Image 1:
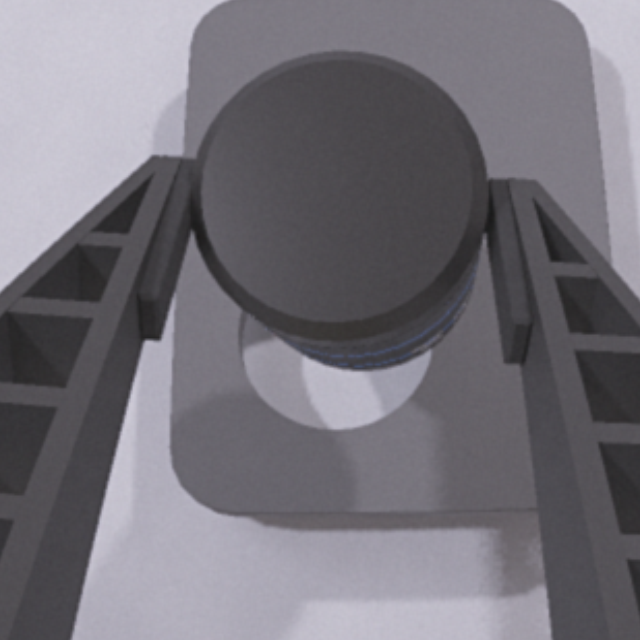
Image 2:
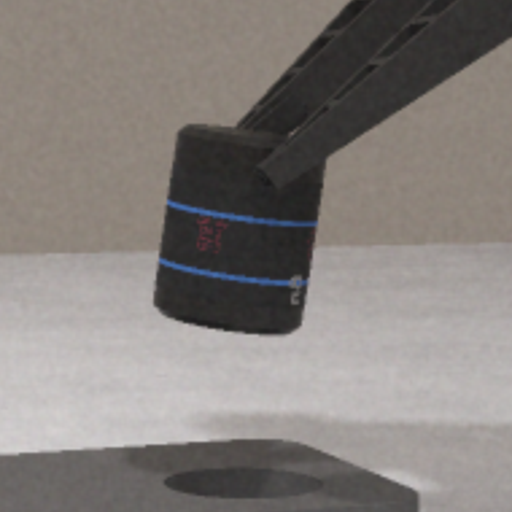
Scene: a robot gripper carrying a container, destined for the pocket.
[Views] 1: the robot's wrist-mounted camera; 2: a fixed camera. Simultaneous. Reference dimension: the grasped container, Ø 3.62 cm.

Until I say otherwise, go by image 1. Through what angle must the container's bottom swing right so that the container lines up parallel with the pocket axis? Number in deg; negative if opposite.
-4
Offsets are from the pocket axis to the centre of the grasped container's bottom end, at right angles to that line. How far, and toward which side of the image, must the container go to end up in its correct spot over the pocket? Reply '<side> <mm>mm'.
left 5.8mm
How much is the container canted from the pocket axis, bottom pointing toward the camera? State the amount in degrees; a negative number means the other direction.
-8
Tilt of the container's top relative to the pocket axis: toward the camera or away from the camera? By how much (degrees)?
8° toward
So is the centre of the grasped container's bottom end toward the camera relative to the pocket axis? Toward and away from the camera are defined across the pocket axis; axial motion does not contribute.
no
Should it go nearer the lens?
Yes
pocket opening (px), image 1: [335, 333]
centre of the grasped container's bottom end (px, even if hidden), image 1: [363, 260]
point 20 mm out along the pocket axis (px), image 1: [331, 303]
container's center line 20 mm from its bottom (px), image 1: [353, 234]
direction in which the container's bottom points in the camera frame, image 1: [0.08, 0.18, 0.98]
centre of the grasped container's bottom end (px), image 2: [225, 321]
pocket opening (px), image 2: [242, 482]
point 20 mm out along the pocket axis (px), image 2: [241, 401]
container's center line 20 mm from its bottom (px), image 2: [237, 241]
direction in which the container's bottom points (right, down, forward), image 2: [-0.12, 0.99, 0.11]
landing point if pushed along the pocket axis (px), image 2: [227, 478]
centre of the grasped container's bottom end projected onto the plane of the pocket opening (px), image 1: [364, 325]
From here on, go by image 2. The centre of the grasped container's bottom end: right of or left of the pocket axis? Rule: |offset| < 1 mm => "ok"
left
